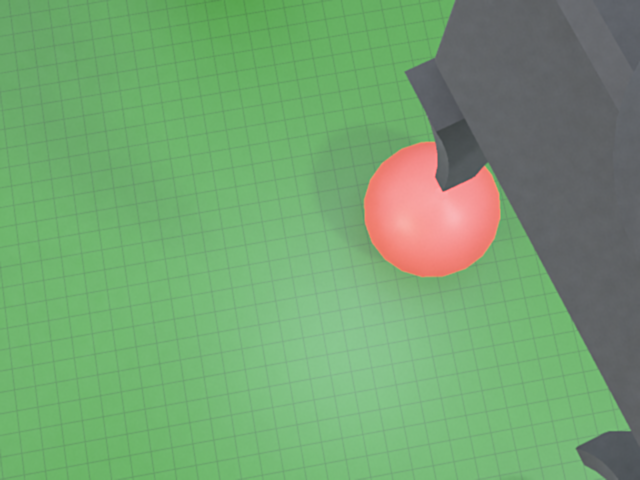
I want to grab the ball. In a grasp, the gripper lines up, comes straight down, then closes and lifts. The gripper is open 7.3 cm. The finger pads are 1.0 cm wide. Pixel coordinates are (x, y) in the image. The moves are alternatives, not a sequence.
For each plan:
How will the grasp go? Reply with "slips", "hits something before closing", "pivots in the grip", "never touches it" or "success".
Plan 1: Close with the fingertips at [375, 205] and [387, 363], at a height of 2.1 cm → hits something before closing
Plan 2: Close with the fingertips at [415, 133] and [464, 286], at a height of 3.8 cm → success
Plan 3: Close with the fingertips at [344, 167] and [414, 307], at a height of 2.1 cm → slips
